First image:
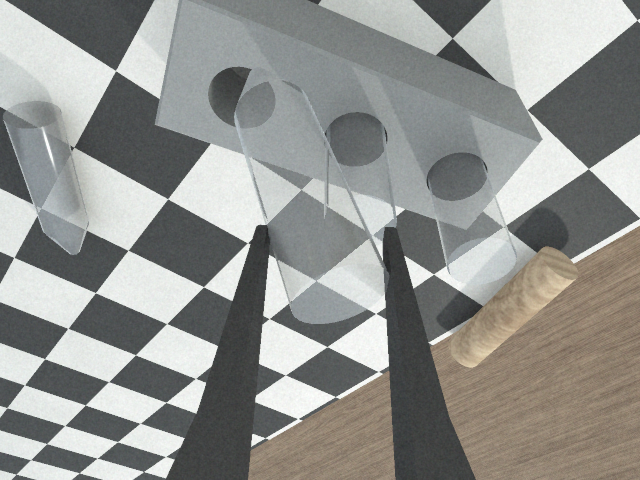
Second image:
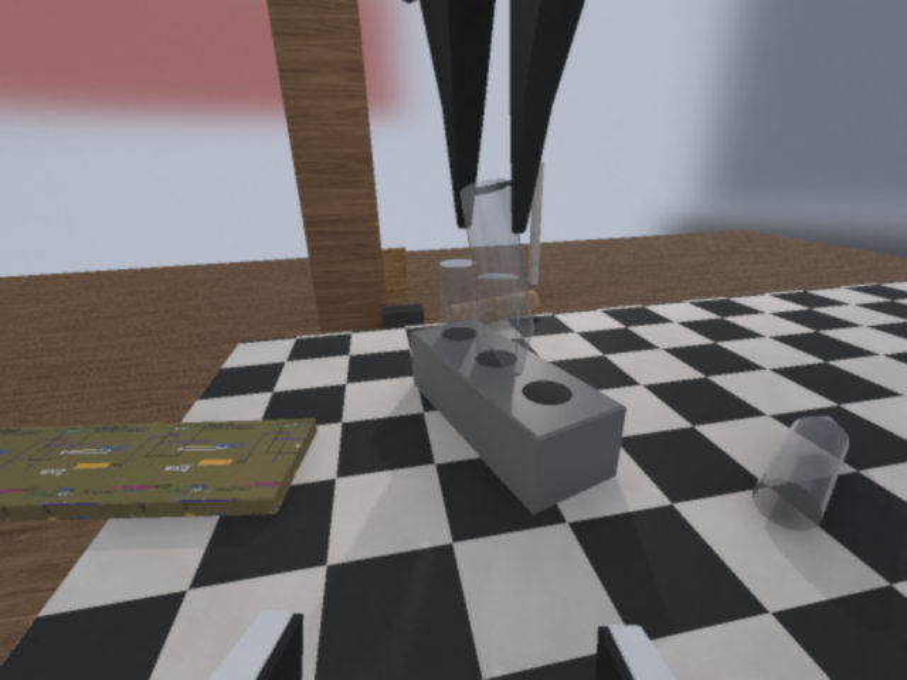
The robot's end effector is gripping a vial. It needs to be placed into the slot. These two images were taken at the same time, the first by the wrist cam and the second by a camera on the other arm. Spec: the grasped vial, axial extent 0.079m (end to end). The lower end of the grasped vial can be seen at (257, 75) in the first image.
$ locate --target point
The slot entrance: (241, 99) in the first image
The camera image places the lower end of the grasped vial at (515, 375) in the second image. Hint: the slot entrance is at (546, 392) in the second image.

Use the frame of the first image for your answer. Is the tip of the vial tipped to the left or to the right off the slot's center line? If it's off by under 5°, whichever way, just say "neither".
left
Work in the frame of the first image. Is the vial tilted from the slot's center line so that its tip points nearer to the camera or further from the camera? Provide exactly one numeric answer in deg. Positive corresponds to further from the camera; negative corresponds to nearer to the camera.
-2
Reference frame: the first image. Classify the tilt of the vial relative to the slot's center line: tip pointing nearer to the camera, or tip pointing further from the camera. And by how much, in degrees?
2° nearer
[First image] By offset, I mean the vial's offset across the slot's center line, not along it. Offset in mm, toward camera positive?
16 mm
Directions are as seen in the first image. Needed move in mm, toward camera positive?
-16 mm
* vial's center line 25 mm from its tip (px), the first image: (278, 128)
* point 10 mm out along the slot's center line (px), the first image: (237, 114)
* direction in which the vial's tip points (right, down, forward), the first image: [-0.28, -0.76, 0.58]
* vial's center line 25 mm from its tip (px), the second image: (506, 317)
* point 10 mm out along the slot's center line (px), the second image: (548, 372)
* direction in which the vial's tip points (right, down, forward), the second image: [0.17, 0.98, 0.08]
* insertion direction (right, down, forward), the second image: [0.03, 0.92, 0.39]
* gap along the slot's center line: 12 mm
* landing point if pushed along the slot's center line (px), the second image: (514, 399)
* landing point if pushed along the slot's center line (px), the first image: (262, 57)
